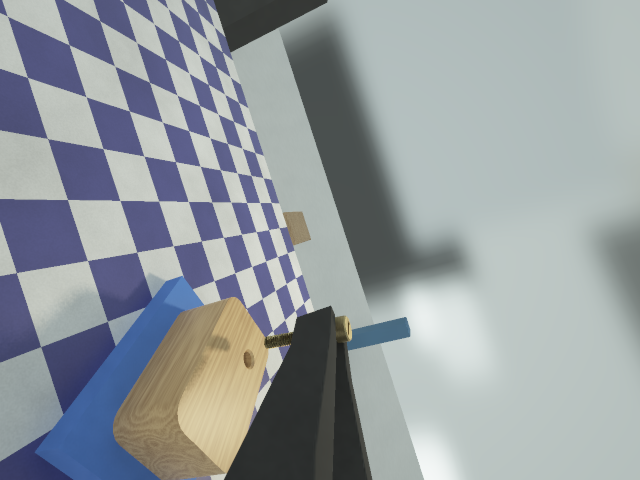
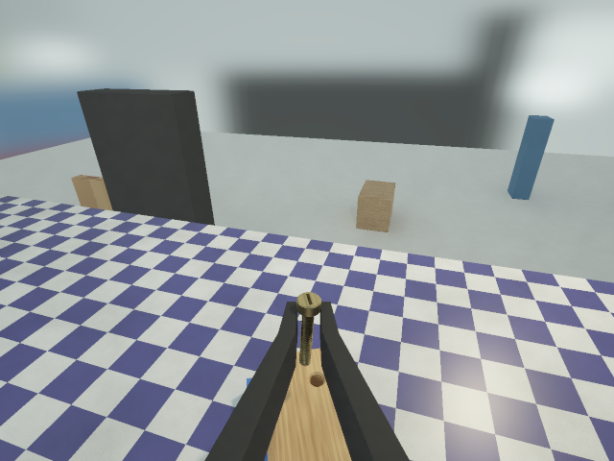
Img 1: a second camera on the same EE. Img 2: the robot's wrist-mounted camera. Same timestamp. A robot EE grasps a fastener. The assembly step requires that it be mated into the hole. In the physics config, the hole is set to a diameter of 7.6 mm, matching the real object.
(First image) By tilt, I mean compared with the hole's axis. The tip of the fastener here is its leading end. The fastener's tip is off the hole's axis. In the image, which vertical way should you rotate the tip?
Down
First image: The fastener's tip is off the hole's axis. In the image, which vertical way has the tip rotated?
Up
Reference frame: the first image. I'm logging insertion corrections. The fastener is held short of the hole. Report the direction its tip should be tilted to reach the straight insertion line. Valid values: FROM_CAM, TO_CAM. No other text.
FROM_CAM
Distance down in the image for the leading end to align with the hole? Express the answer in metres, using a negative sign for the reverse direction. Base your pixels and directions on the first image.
0.0055
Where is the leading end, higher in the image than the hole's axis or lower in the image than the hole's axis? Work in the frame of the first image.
Higher
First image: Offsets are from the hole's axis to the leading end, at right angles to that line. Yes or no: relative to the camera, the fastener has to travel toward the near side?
No
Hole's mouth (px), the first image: (249, 359)
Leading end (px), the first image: (266, 342)
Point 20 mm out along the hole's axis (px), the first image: (285, 350)
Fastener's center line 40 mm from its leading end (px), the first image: (347, 328)
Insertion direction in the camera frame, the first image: [-0.92, 0.30, 0.27]
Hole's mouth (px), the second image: (316, 379)
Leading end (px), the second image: (304, 361)
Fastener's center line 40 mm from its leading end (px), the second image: (309, 300)
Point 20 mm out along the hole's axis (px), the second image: (317, 352)
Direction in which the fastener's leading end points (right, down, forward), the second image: [-0.06, 0.89, 0.45]
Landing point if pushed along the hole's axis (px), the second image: (305, 378)
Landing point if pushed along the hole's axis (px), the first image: (243, 348)
